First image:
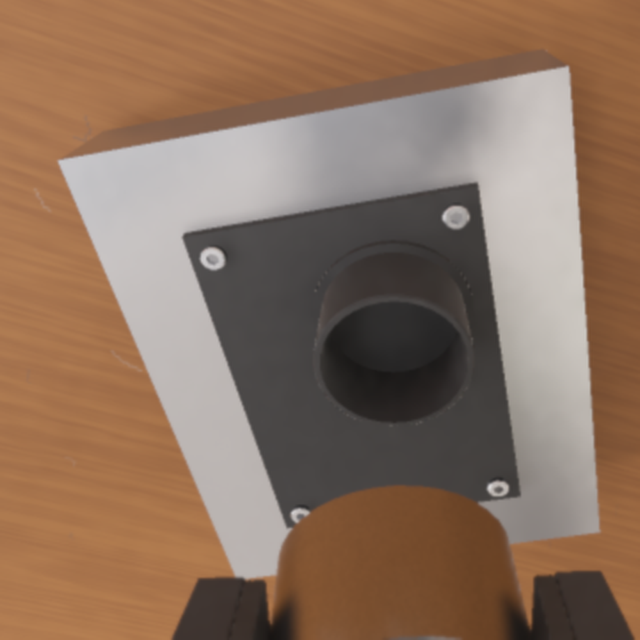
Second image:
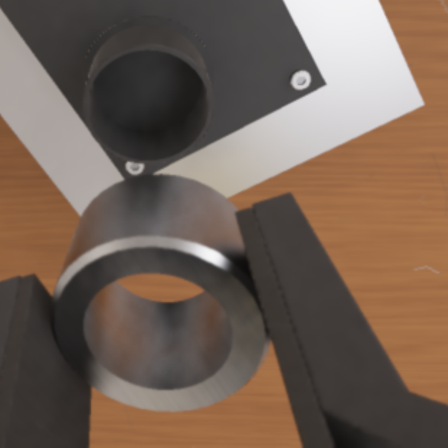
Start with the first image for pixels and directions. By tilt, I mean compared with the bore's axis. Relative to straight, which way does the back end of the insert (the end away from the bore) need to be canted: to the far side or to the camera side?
Camera side
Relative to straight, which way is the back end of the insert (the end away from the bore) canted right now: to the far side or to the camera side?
Far side
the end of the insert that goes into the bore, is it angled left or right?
left
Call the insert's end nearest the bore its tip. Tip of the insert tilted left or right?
Left
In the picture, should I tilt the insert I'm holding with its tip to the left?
No
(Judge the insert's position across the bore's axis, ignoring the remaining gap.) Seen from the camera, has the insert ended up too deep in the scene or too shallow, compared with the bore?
Too shallow
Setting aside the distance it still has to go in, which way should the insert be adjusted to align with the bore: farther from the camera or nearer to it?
Farther
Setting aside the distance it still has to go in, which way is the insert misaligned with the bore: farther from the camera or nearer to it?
Nearer
